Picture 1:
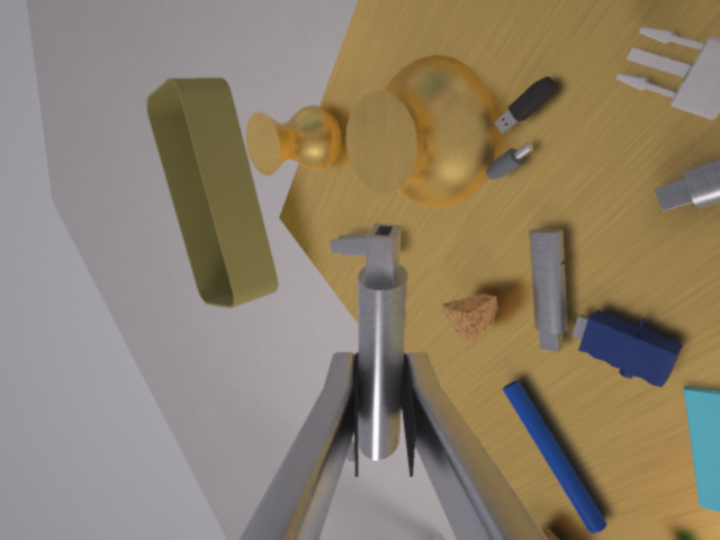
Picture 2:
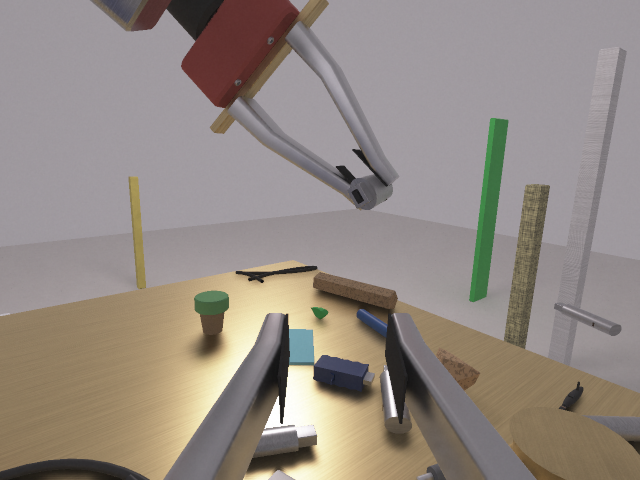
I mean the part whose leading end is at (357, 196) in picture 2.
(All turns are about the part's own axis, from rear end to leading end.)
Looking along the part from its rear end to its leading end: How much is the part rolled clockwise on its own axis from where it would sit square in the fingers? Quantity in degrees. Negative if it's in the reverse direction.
-13

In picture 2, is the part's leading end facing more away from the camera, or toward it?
toward
